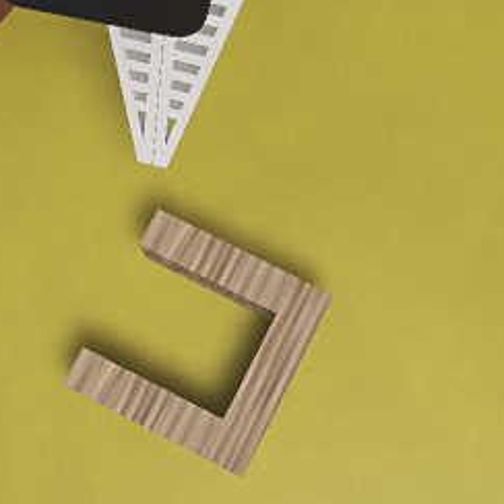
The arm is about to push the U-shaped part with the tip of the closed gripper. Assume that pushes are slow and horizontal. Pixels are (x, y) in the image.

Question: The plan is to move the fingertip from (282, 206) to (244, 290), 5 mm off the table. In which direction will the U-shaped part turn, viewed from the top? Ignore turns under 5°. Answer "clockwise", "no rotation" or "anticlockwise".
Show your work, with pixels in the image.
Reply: In the image, it goes mostly down.
The center of mass is at (216, 351).
The push's line passes through the center of mass.
Pushing down, through the center of mass, slides it with almost no turn.
Answer: no rotation
